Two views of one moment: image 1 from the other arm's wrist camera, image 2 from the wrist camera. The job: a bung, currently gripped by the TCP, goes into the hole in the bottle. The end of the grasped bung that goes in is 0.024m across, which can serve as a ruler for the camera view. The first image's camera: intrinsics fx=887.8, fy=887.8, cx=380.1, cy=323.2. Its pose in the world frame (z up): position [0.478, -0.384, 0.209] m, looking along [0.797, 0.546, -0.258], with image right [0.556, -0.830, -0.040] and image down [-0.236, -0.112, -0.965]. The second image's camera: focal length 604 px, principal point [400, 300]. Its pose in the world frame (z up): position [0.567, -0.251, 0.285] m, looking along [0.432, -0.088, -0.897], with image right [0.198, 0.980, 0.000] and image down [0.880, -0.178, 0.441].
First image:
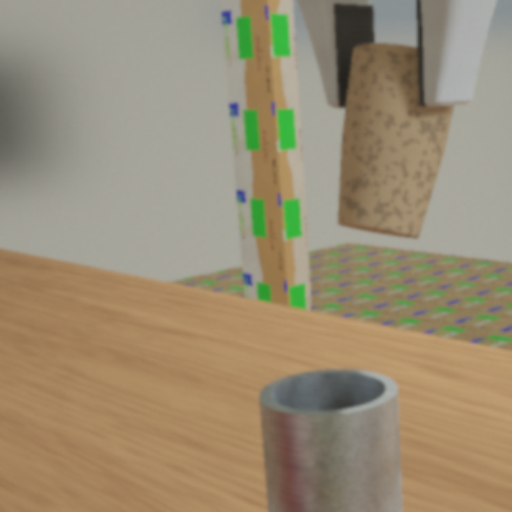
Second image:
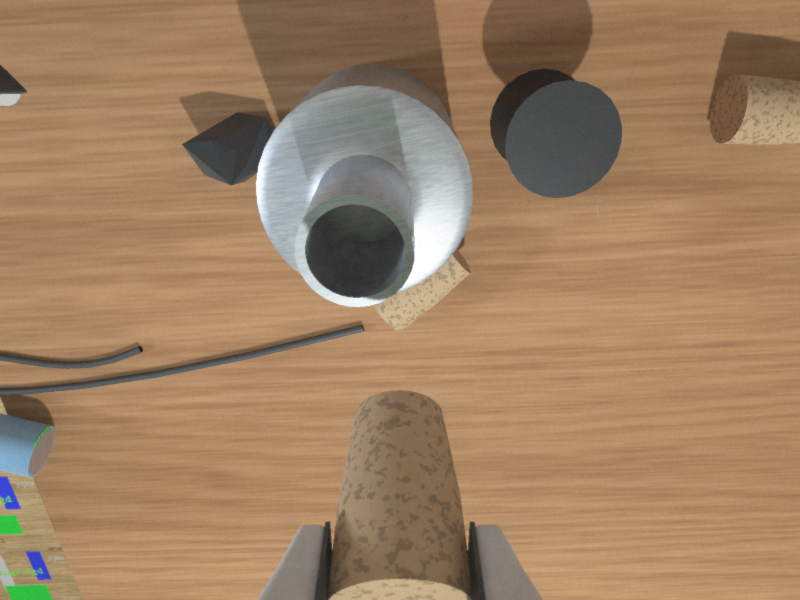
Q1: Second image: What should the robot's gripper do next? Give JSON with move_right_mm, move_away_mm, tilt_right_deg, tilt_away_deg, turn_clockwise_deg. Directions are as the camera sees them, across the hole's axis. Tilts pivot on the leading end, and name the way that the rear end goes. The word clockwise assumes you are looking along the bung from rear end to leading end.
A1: {"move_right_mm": -12.9, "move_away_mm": -26.1, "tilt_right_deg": -2, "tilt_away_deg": -17, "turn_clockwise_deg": 0}
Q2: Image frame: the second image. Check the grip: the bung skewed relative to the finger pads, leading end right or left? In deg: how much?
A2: 0°
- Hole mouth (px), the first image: [328, 390]
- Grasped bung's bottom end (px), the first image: [378, 231]
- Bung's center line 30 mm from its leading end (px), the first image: [400, 103]
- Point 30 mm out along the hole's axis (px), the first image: [320, 251]
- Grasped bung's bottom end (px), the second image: [399, 417]
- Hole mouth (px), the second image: [355, 252]
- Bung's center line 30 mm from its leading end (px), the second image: [399, 552]
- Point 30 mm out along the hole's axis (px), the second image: [345, 308]
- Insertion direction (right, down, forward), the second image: [0.00, -0.44, 0.90]
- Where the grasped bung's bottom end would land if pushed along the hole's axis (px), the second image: [399, 348]
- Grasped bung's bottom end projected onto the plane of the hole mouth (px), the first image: [383, 352]
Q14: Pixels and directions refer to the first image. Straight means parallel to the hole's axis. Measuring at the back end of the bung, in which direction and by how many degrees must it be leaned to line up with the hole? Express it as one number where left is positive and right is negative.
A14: +13°
